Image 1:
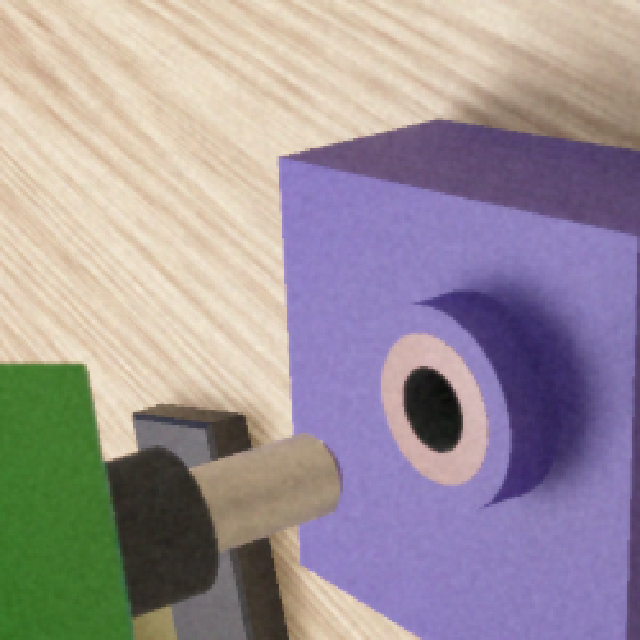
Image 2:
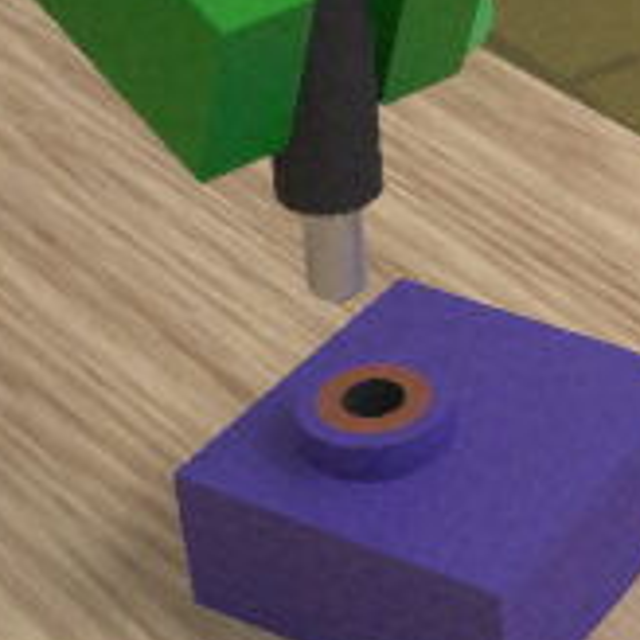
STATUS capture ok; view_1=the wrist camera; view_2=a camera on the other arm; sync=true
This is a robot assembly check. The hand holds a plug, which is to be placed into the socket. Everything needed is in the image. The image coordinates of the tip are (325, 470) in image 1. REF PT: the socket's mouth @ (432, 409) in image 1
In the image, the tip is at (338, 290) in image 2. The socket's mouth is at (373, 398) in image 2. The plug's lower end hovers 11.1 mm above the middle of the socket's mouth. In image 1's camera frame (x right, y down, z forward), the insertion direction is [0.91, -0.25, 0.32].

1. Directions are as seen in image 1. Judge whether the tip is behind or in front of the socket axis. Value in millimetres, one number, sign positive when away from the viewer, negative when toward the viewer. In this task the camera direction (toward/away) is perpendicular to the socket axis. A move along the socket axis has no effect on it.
-2.4

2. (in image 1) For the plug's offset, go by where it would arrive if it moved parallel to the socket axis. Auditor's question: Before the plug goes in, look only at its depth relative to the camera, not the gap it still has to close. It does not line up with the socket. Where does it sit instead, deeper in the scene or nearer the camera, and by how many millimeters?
Nearer the camera, 2.4 mm

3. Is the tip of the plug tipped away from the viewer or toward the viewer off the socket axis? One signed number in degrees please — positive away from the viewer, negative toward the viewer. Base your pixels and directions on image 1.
-1.2

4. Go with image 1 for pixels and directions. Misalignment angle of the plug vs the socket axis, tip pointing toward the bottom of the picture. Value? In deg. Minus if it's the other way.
-0.6
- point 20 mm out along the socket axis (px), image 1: (180, 488)
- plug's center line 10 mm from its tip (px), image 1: (190, 515)
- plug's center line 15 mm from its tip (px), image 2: (325, 148)
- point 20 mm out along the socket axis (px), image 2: (353, 217)
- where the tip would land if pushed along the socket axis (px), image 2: (349, 387)
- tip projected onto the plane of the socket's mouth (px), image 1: (462, 426)

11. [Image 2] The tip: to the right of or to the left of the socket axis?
left

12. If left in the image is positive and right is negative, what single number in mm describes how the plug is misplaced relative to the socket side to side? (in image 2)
+2.1 mm
